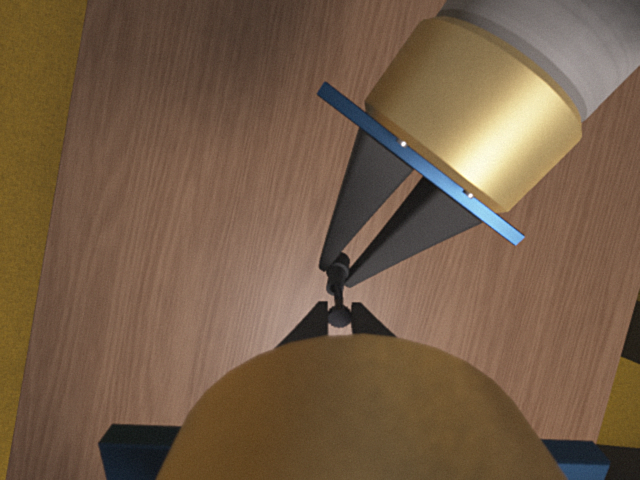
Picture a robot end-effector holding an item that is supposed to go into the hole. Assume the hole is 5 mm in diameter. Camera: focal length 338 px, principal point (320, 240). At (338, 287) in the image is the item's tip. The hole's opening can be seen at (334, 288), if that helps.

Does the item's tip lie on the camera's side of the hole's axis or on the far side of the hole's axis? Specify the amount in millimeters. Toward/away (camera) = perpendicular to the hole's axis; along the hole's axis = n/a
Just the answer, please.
1.8 mm to the camera's side

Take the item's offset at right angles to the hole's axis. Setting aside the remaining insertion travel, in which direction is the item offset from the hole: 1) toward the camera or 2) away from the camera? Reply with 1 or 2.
1

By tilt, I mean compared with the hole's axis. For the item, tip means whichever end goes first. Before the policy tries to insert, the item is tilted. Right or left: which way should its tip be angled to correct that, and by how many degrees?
Right, 6.4 degrees

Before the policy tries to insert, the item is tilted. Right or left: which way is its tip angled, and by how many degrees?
Left, 6.4 degrees

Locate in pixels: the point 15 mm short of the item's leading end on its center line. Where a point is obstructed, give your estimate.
(339, 309)

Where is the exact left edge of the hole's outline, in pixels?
(329, 288)

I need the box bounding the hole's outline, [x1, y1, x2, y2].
[329, 284, 340, 293]

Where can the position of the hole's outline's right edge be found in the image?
(340, 289)

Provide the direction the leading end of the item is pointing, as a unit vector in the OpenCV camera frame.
[0.02, -0.49, 0.87]

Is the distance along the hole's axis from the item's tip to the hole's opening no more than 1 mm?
yes

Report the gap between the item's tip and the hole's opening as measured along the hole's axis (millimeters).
0.8

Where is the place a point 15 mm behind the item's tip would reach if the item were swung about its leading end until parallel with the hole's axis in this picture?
(335, 309)

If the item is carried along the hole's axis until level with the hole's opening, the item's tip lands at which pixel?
(338, 286)

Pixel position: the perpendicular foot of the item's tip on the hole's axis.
(334, 289)
